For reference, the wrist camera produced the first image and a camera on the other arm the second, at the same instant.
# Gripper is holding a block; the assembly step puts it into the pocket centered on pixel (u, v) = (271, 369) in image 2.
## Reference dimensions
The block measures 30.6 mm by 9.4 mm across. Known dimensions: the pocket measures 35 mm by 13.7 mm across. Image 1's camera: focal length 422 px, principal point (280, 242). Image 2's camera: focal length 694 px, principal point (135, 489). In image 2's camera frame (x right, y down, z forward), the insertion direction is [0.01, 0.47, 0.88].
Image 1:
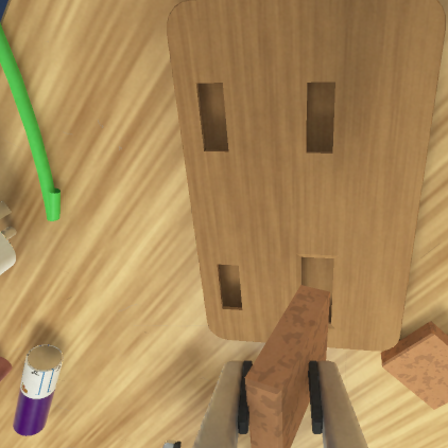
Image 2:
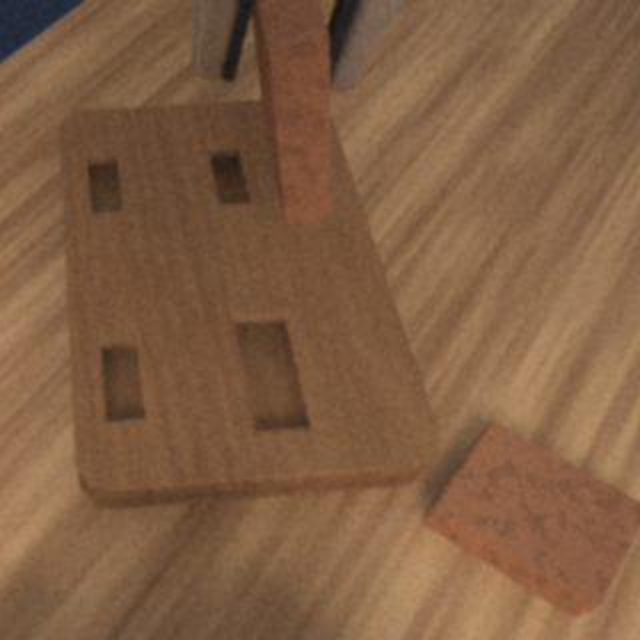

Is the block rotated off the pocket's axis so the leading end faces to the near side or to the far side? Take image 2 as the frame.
Far side

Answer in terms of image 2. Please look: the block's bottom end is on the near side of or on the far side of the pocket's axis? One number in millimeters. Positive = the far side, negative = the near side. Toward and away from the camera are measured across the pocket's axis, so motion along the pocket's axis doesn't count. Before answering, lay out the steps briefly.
Image 2: leading end at (296, 172), pocket at (271, 369)
Image 1: leading end at (314, 323), pocket at (316, 293)
Let g be the gap along the axis, d the offset away from image 2's camera, and s the offset to the right in image 2
s ≈ -5.0 mm
In image 2 it looks 42.1 mm out along the axis: 0.63 g + 0.78 d + 0.02 s = 42.1
In image 1 it looks 9.9 mm out along the axis: 0.59 g - 0.78 d + 0.23 s = 9.9
Solving: g = 43.6 mm, d = 18.8 mm
Answer: 18.8

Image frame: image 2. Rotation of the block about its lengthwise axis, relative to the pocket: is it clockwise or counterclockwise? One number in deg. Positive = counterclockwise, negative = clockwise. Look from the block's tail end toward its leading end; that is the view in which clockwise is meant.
-1

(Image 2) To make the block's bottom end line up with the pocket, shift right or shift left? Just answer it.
Right

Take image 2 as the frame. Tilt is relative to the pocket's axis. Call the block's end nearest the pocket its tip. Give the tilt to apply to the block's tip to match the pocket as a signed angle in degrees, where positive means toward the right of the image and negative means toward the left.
-13°

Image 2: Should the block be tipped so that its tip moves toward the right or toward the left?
Its tip should move toward the left.
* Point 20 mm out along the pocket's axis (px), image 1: (313, 322)
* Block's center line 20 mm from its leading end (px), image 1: (292, 369)
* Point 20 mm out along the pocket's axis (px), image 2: (285, 316)
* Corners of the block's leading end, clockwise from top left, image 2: (269, 131), (303, 121), (326, 216), (289, 225)
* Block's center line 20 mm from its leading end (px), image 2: (290, 88)
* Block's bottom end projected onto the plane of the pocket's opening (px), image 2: (265, 312)
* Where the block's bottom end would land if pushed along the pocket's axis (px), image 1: (321, 255)
